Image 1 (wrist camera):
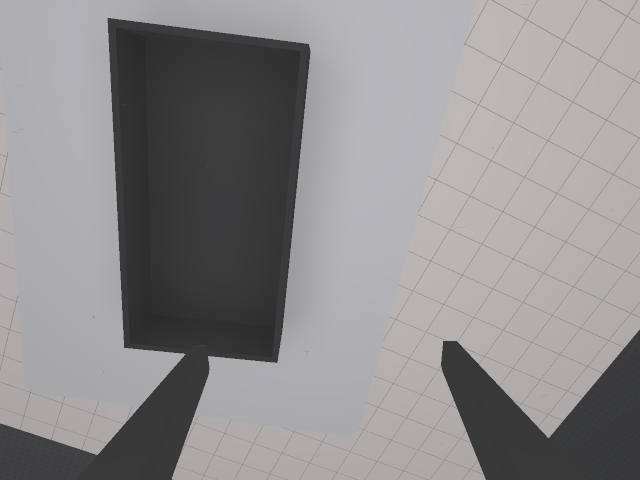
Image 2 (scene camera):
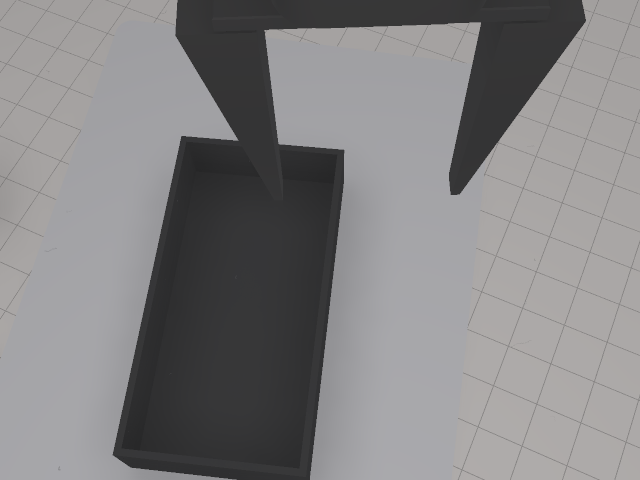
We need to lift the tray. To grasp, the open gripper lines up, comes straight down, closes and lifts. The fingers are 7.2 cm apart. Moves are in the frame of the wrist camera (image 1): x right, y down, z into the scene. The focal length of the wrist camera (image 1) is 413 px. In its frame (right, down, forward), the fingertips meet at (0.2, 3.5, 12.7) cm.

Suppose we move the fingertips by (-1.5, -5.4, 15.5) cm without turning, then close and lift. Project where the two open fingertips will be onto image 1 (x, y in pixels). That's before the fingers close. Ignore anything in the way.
(247, 213) and (352, 211)

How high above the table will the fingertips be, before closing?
1.0 cm

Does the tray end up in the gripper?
Yes
